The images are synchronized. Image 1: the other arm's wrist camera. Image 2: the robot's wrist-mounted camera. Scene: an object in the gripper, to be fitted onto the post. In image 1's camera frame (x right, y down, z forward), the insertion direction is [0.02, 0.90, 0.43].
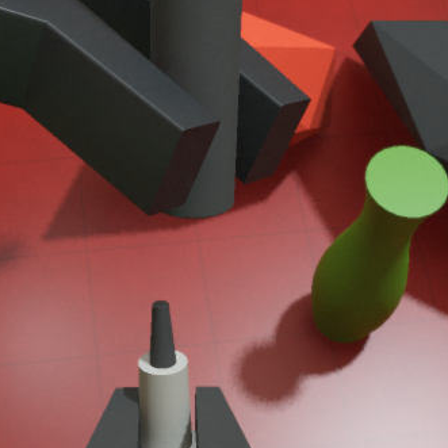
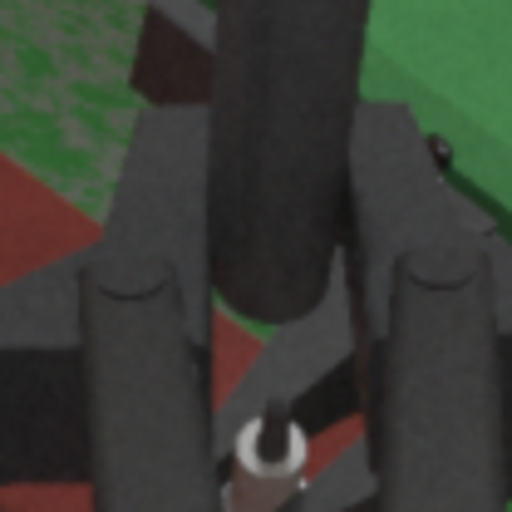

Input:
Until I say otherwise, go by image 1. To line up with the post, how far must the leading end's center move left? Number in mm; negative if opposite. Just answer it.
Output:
4
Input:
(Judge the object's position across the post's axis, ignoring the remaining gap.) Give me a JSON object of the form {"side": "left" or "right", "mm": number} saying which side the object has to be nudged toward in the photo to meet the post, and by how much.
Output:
{"side": "left", "mm": 4}
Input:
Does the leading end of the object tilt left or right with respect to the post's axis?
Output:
Left
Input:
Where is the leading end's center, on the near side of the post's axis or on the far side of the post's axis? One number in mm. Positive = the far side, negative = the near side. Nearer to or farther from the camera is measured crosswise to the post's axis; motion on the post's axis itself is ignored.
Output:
-2
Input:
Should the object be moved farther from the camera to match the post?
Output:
Yes
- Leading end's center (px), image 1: [192, 202]
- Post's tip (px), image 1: [160, 304]
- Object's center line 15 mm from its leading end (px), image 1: [194, 83]
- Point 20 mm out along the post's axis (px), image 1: [154, 160]
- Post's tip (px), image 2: [278, 405]
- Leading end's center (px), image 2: [271, 277]
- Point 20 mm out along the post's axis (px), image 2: [296, 293]
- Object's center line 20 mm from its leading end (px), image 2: [286, 130]
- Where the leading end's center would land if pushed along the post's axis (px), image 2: [260, 362]
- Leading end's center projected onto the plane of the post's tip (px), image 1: [194, 310]
